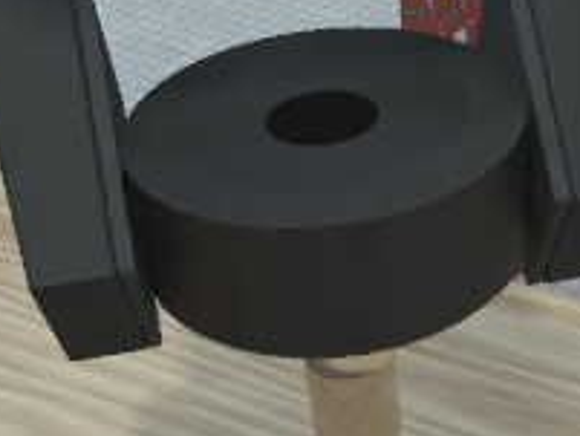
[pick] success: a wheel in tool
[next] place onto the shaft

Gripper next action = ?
It's lined up and straight, so slide it straight on.
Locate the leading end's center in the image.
(337, 249)
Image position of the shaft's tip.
(348, 351)
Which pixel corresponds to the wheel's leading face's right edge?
(525, 227)
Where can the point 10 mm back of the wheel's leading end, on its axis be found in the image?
(325, 146)
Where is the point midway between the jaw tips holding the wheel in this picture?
(346, 280)
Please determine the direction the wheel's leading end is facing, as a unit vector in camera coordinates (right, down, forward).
[0.08, 0.70, 0.71]
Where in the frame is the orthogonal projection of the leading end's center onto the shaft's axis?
(337, 249)
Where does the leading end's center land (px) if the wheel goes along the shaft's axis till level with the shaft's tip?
(348, 351)
